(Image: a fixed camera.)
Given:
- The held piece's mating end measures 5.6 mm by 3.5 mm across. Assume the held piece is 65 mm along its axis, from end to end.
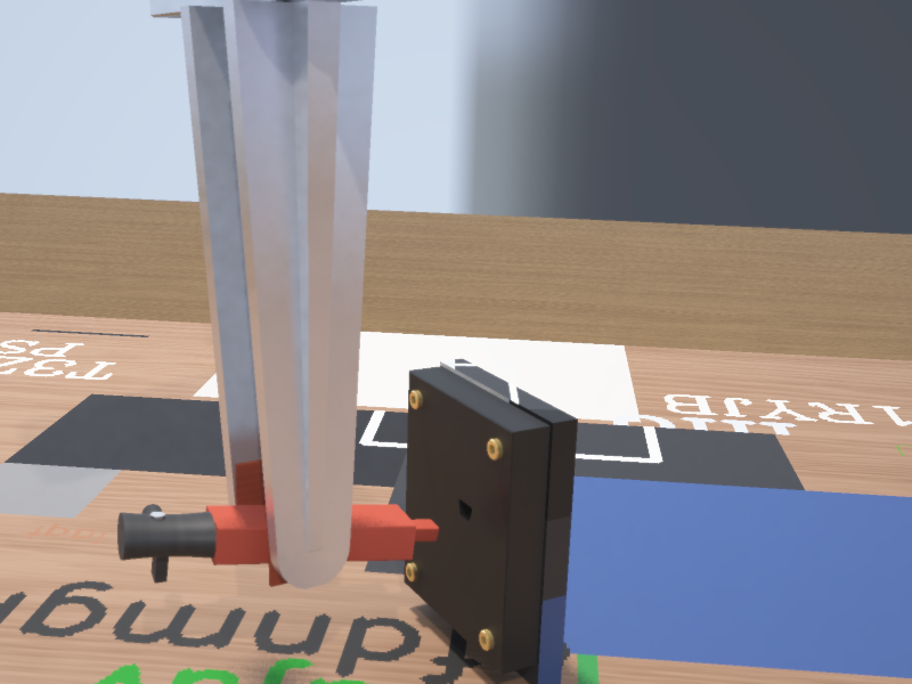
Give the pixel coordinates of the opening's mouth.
[465, 511]
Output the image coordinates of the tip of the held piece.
[434, 531]
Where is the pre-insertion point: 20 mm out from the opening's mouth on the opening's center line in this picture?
[382, 527]
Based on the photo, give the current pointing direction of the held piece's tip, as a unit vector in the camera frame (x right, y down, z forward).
[0.92, 0.05, 0.38]
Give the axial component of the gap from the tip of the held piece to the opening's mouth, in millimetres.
7.9 mm
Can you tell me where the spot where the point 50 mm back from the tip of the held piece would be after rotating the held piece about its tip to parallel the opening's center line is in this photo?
[207, 578]
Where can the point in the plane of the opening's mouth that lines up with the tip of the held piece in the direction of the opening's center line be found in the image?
[465, 524]
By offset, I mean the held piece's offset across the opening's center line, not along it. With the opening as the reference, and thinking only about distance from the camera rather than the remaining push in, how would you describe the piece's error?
Further from the camera than the target
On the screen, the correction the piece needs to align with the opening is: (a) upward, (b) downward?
(a) upward
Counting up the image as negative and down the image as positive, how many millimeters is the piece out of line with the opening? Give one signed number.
+2.9 mm
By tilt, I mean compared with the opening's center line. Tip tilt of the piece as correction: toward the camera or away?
As correction, the tip should be tilted 4.3° away from the camera.
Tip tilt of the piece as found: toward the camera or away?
As found, the tip is tilted 4.3° toward the camera.
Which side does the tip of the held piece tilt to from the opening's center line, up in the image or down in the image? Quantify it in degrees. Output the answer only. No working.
down, 9.9 deg
